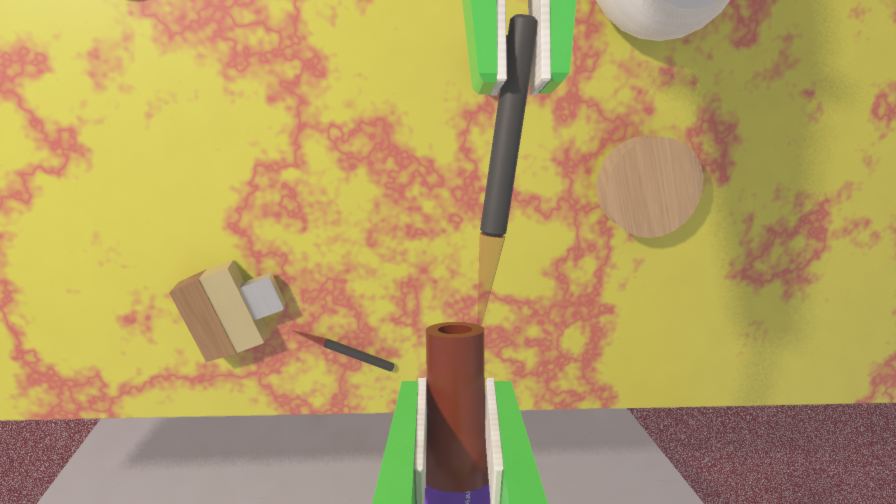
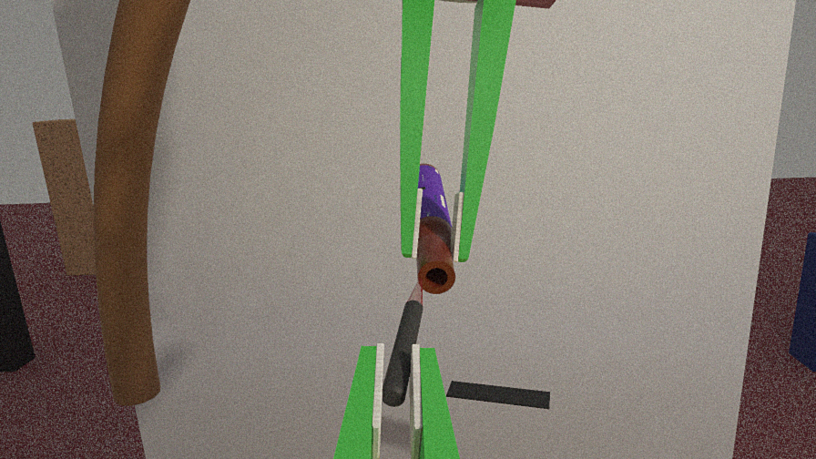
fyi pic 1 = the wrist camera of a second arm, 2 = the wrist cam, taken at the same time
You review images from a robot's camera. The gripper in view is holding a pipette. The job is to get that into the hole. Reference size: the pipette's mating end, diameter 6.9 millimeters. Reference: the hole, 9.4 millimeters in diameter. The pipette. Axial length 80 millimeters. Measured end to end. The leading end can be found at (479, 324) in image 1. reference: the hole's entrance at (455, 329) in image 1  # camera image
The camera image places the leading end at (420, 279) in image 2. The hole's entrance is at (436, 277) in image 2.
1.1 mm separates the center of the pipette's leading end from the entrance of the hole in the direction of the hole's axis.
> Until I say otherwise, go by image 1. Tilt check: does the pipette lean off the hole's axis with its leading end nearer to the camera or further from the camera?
further
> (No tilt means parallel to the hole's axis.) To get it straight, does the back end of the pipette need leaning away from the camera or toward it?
Away from the camera
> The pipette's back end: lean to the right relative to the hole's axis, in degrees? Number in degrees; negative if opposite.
8
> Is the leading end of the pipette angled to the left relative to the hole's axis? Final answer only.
yes
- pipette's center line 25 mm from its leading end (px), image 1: (492, 235)
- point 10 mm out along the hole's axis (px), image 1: (454, 293)
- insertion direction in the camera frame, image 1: [0.01, 0.99, 0.14]
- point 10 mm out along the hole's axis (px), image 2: (438, 290)
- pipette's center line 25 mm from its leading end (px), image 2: (413, 307)
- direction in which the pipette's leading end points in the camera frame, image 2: [0.12, -0.32, 0.94]
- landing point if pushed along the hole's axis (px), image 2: (420, 278)
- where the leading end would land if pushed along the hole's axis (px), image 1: (479, 327)
